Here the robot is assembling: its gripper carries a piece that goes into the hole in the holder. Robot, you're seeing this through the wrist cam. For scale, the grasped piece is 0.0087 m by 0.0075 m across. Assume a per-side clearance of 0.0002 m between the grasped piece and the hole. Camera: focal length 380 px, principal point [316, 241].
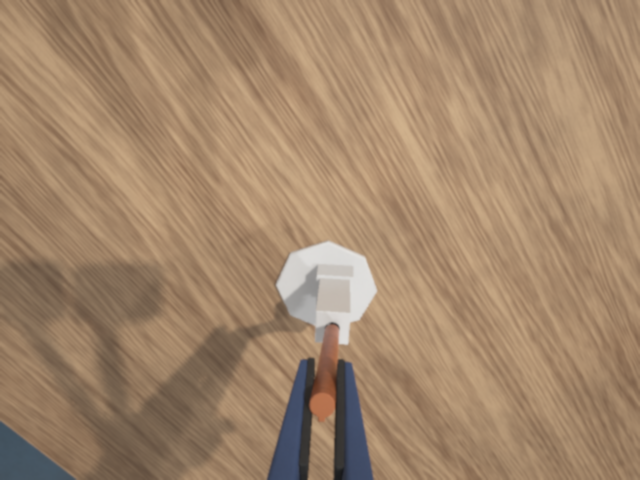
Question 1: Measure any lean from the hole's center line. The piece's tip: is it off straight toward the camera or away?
Away, by 22.4°.
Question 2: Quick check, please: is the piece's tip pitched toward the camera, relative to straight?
No
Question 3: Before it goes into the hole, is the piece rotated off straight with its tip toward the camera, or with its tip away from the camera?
It's rotated with its tip away from the camera.
